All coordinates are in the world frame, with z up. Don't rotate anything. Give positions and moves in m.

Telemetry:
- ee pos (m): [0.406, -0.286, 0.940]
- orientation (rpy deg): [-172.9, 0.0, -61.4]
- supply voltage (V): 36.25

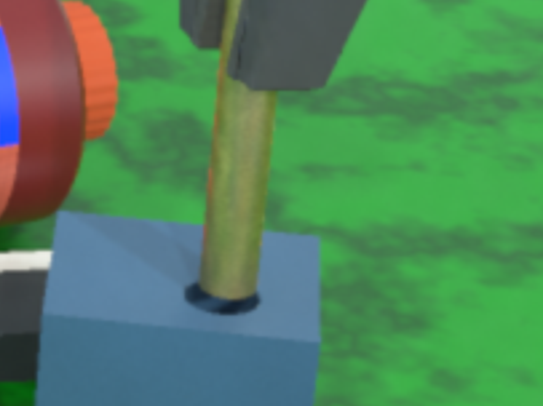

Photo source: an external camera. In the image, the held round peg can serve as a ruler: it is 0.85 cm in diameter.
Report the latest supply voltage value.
36.25 V
